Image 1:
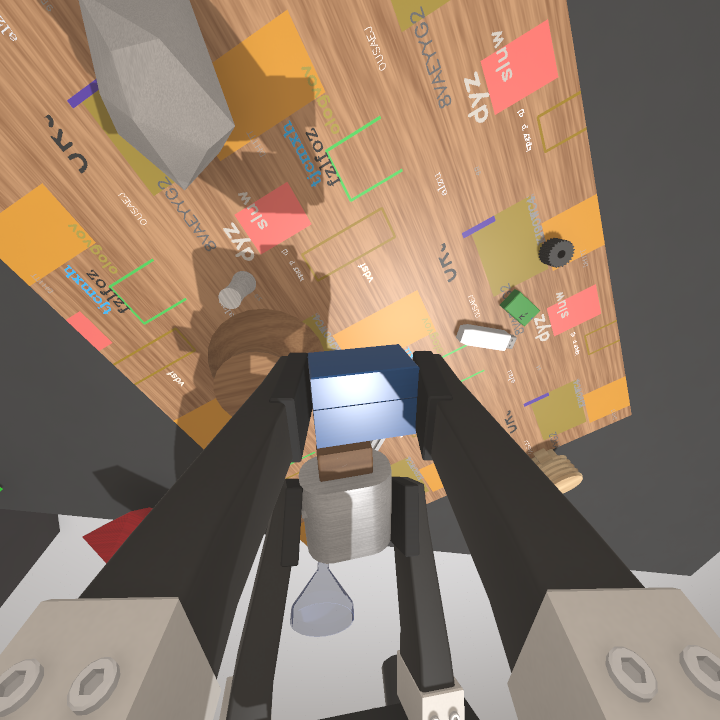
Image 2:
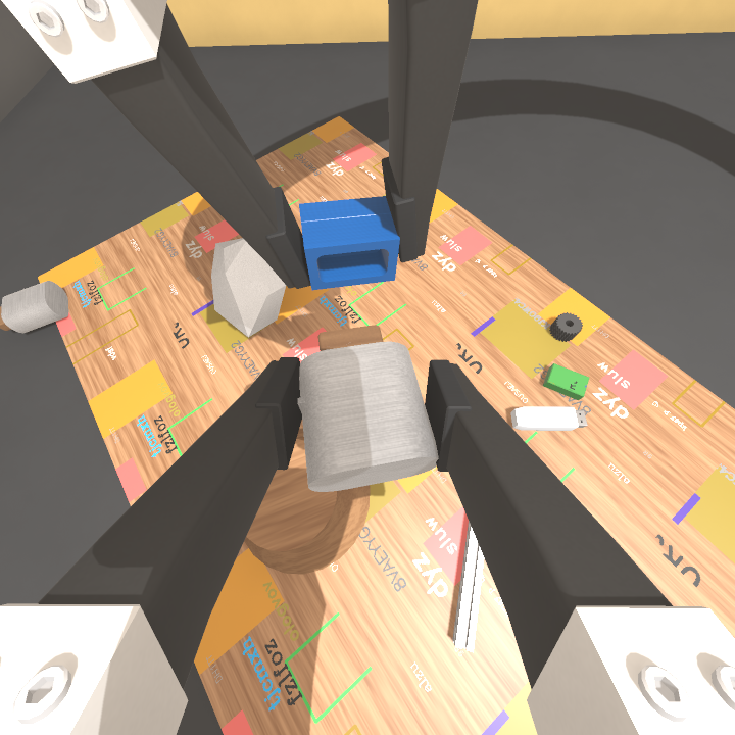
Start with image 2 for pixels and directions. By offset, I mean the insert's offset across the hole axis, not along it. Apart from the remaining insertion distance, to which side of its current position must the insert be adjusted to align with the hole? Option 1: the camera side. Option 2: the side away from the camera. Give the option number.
1

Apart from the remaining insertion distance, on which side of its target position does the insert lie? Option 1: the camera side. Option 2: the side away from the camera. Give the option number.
2

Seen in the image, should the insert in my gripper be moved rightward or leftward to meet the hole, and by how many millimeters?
Rightward, 6.4 mm
